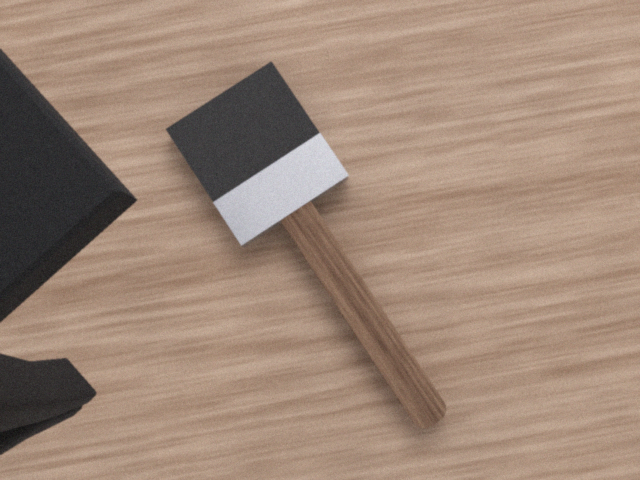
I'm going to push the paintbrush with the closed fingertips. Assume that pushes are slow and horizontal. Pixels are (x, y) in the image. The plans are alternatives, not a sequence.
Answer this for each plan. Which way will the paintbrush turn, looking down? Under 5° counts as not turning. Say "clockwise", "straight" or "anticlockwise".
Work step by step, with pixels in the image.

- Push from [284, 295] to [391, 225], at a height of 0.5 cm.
Center of mass: [295, 211]
Looking along the push, its line passes 3.3 cm right of the center of mass.
Pushing on the right turns it counterclockwise.
Answer: anticlockwise

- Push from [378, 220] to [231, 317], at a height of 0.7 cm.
Center of mass: [295, 211]
Looking along the push, its line passes 2.7 cm left of the center of mass.
Pushing on the left turns it clockwise.
Answer: clockwise

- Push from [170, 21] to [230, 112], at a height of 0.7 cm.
Center of mass: [295, 211]
The line of the push goes through the center of mass.
That leaves almost no lever to turn it.
Answer: straight
